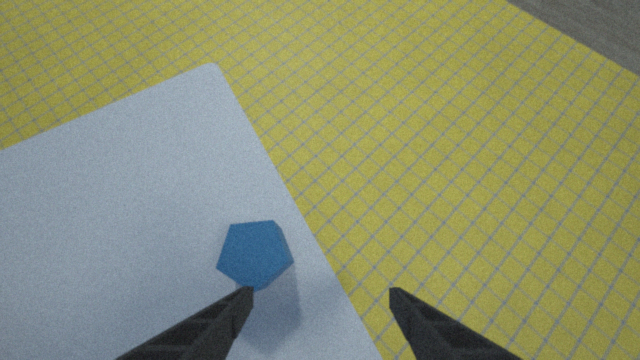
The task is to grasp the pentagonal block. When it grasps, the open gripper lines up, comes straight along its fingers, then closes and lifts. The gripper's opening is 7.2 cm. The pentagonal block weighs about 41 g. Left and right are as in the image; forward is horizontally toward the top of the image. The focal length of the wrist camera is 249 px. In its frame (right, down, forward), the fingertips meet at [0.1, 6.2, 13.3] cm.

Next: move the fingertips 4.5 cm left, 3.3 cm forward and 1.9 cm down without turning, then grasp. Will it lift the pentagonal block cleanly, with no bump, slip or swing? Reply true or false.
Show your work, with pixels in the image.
Open fingertips: [196, 238] and [306, 238]
Their height above the table: 2.8 cm
Way in: clear.
The fingers overlap it by 1.1 cm from their tips.
Width at the pads: 3.8 cm
Once gripped, the pads press on it about 20° from head-on.
Weight: about 41 g
Center of mass: [259, 253]
The pads can hold that.
Answer: true

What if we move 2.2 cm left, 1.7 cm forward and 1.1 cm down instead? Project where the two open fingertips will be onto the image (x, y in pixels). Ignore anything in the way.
[224, 263] and [345, 264]

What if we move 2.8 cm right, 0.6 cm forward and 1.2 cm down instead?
[307, 283] and [430, 284]

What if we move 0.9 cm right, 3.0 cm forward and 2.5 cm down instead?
[280, 243] and [388, 244]

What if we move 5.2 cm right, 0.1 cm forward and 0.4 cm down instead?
[350, 293] and [481, 294]

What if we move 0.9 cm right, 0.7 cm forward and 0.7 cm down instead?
[274, 280] and [400, 281]
